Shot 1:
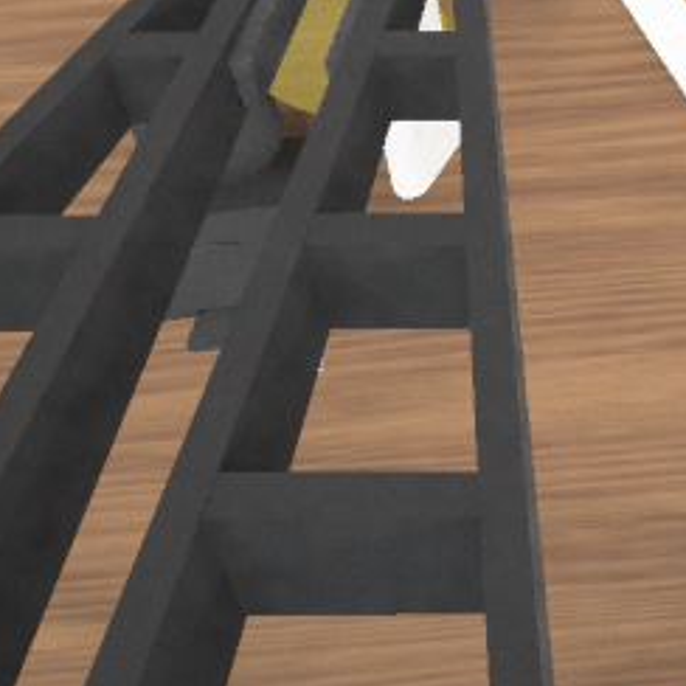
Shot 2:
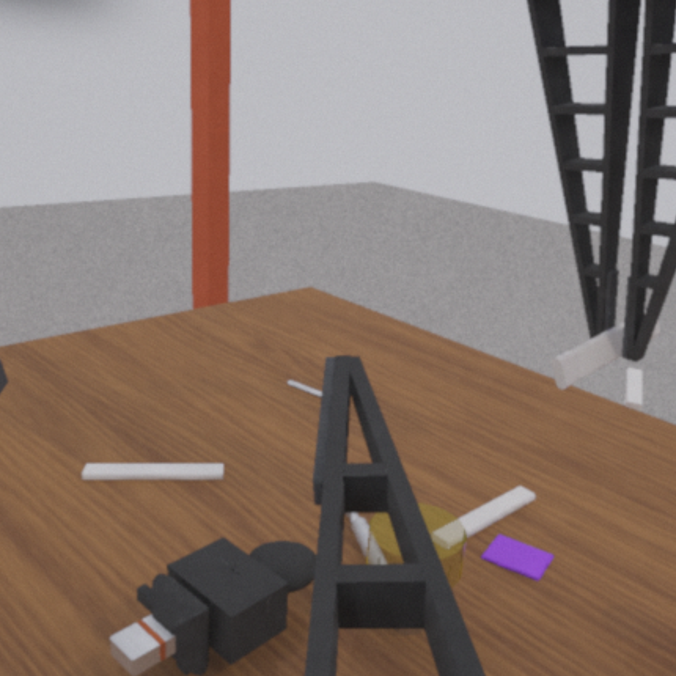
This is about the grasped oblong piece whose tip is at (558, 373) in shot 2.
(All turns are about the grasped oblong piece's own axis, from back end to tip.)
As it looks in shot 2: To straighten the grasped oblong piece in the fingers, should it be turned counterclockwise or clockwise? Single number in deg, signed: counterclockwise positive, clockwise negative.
-19
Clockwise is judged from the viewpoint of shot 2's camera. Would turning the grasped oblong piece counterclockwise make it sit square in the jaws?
No
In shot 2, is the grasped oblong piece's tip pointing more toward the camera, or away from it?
Toward
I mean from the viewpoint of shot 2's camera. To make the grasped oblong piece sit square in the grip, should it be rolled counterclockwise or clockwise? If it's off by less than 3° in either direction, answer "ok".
Clockwise
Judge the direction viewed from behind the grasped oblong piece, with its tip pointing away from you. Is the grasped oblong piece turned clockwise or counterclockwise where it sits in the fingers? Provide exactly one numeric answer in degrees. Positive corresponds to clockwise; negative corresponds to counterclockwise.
19
